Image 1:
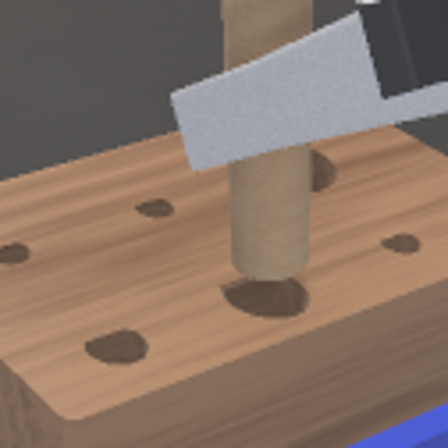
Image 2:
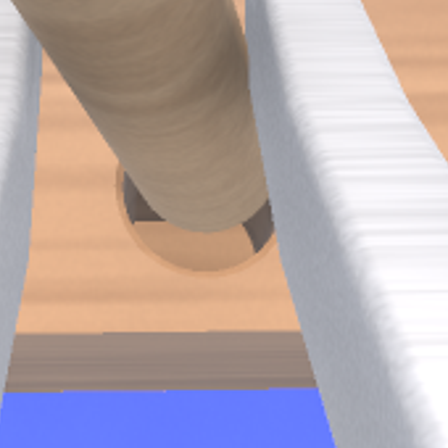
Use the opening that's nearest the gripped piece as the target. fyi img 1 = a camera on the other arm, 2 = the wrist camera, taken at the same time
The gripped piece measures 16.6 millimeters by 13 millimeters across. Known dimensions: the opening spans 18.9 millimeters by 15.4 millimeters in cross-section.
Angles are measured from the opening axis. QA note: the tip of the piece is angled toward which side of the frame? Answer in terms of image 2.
Right

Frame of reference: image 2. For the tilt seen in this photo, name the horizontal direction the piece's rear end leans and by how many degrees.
Left, 11°

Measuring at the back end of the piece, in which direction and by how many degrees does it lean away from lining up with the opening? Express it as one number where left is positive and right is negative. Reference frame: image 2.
+11°

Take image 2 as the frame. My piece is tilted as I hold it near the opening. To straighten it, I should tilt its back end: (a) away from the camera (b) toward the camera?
a

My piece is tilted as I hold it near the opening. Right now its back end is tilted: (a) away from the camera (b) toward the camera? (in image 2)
b

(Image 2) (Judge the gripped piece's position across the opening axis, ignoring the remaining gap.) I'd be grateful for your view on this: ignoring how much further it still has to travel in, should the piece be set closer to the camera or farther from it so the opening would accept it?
closer
